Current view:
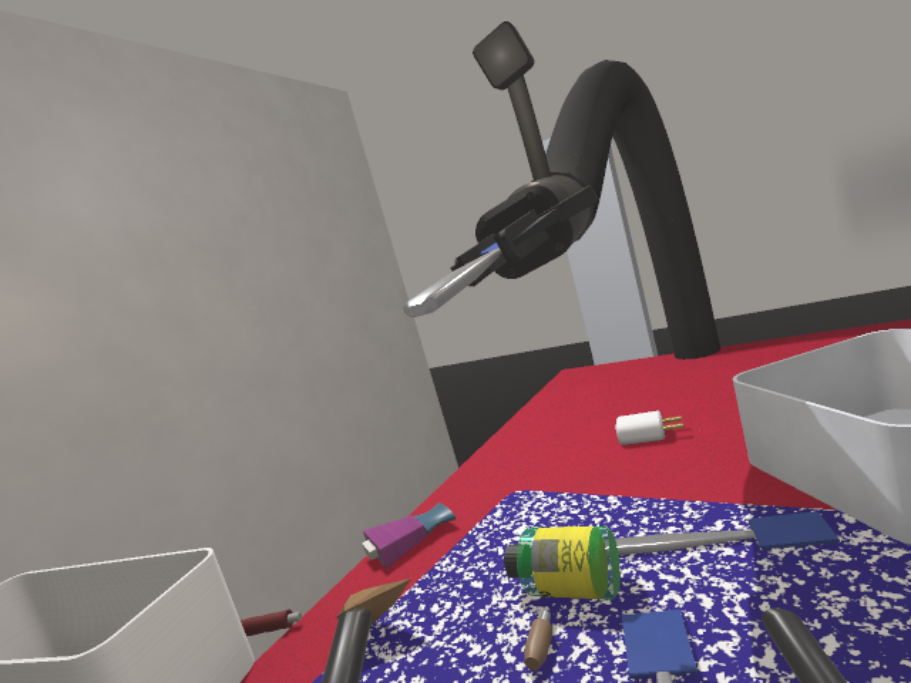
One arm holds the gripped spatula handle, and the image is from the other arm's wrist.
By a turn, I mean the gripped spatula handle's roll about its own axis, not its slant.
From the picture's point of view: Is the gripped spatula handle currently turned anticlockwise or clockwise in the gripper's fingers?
clockwise
